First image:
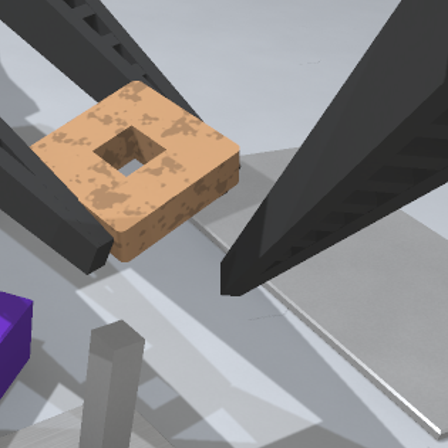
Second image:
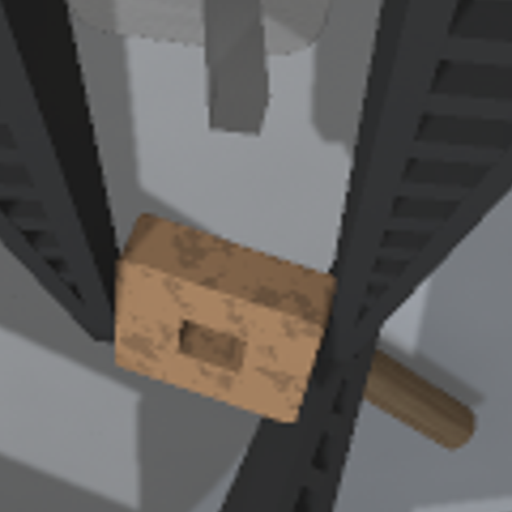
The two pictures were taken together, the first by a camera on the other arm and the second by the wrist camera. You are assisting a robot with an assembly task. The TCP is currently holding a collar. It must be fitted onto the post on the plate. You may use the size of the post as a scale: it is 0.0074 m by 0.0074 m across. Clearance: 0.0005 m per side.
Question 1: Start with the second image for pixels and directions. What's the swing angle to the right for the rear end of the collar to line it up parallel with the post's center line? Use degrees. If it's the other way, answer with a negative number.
21

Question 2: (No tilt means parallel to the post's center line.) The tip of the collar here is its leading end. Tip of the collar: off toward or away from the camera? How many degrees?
Toward, 4°

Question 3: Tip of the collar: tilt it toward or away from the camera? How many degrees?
Away, 4°

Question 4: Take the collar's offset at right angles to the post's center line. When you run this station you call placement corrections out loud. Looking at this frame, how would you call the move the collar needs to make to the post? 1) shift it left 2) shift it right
2

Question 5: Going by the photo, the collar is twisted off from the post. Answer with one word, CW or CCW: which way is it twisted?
CCW

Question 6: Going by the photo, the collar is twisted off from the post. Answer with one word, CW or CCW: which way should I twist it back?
CW

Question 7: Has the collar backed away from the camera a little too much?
Yes

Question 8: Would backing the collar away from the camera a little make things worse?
Yes

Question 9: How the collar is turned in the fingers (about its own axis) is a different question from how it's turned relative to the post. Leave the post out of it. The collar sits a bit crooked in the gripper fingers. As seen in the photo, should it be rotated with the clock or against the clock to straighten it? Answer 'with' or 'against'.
against

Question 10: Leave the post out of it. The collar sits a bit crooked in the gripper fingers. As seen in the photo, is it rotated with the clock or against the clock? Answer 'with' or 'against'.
with
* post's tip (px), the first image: (118, 334)
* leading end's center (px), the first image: (132, 183)
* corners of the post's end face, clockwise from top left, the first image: (91, 329), (122, 319), (145, 339), (114, 350)
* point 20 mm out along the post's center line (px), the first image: (130, 244)
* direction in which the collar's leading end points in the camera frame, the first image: [0.13, 0.60, 0.79]
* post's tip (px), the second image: (239, 113)
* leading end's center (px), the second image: (230, 300)
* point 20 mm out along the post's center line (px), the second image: (247, 217)
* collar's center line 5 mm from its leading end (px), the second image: (217, 331)
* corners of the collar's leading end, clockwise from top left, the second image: (139, 208), (341, 277), (309, 379), (133, 320)
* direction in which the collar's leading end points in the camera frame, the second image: [0.27, -0.82, 0.51]
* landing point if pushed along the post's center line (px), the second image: (219, 119)
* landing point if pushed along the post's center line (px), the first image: (112, 343)
